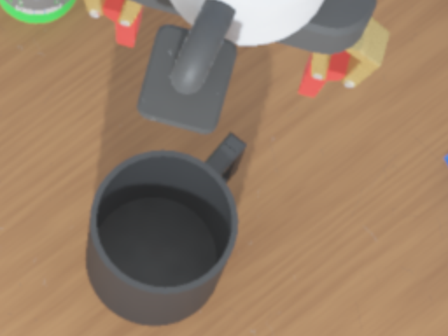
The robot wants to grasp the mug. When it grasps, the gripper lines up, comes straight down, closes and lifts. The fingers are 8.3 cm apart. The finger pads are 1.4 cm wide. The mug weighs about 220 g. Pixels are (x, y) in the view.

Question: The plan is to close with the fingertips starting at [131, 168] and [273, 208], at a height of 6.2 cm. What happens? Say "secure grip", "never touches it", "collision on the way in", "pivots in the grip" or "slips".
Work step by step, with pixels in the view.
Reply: Way in: a finger hits the mug at [131, 165].
Answer: collision on the way in
